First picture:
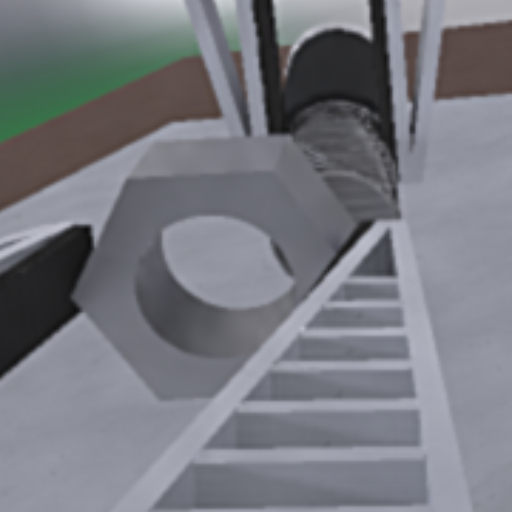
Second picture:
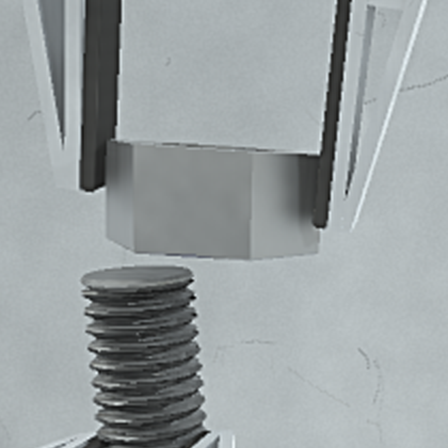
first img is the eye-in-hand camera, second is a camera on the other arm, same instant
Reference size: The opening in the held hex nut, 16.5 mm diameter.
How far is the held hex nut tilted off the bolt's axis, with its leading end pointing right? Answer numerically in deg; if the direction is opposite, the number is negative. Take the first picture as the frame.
5
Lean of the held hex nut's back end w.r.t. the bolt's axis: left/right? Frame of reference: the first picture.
left
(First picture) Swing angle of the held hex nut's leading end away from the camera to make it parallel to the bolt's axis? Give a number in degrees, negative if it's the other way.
2
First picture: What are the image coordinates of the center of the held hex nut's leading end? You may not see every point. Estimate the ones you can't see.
x=235, y=243
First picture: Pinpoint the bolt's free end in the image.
x=335, y=232
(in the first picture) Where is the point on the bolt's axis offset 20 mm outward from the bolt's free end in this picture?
x=333, y=293
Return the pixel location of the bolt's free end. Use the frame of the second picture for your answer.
x=137, y=272
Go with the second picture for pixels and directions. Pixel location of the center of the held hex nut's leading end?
x=212, y=247
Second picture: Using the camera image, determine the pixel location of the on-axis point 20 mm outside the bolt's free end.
x=122, y=126
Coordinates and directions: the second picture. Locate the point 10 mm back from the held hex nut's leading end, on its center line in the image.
x=213, y=173
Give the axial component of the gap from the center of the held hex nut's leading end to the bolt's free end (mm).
4 mm
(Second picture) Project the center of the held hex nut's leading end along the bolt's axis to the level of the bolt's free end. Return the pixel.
x=214, y=272
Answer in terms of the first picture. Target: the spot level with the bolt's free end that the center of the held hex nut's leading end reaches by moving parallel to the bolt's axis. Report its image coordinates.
x=238, y=233
